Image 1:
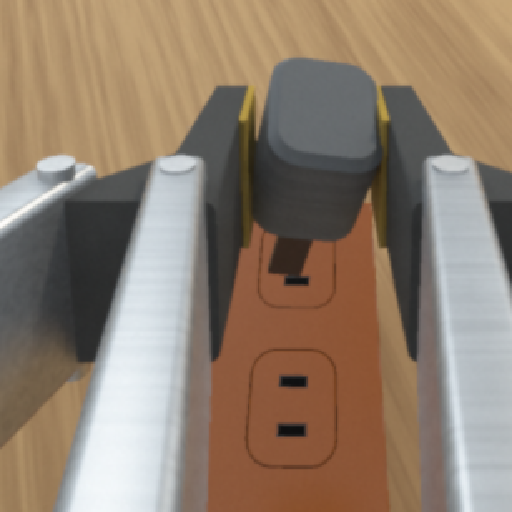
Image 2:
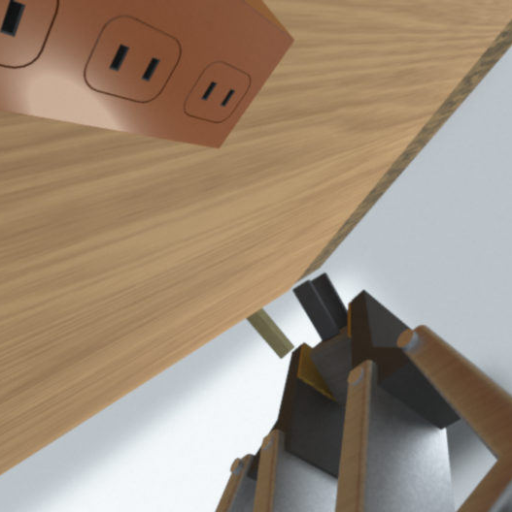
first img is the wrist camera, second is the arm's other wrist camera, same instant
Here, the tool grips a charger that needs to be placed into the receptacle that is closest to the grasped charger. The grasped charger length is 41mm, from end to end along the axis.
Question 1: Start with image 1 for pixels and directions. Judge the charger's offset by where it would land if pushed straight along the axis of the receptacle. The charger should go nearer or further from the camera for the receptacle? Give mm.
Further, 3.7 mm.
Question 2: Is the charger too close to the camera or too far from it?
Too close
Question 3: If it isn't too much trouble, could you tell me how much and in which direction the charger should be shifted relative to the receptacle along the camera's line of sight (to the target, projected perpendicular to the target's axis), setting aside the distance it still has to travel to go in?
3.7 mm away from the camera
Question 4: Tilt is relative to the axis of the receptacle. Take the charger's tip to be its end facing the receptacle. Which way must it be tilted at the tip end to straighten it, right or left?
right
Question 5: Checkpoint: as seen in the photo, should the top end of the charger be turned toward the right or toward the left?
left
